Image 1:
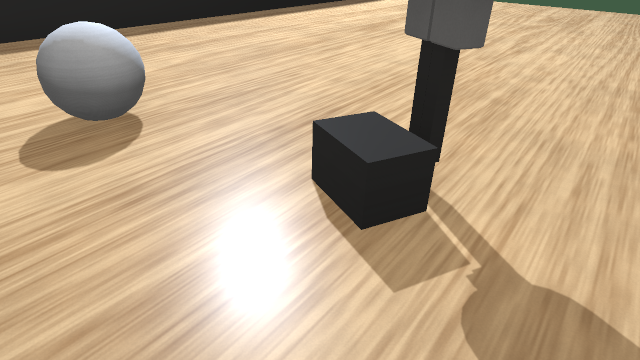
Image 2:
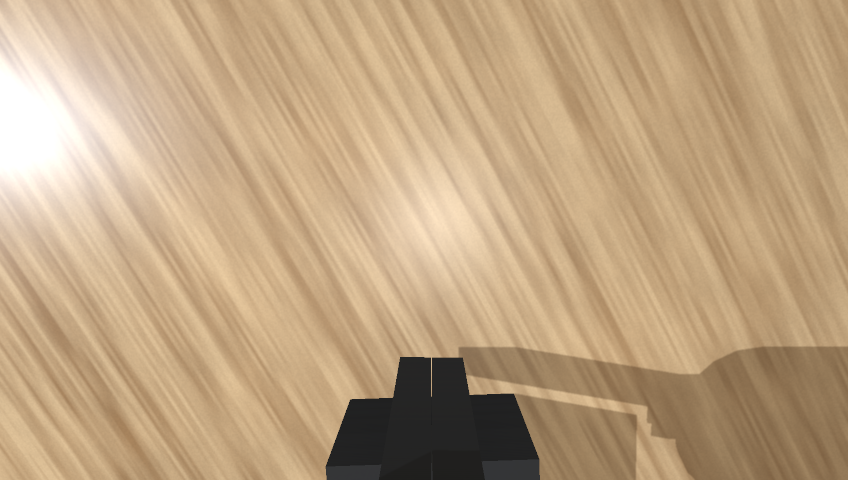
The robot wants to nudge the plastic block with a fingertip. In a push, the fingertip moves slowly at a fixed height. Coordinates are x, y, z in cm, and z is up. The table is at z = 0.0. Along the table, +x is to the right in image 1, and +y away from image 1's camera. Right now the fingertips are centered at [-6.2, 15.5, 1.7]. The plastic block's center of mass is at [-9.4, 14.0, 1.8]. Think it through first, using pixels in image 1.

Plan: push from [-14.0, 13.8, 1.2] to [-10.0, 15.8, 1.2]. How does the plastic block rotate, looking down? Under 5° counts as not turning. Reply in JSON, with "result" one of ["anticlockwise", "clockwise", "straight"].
Center of mass: [368, 165]
Path: [283, 175] to [354, 160]
Looking along the push, its line passes 1.9 cm left of the center of mass.
Pushing on the left turns it clockwise.
Answer: {"result": "clockwise"}
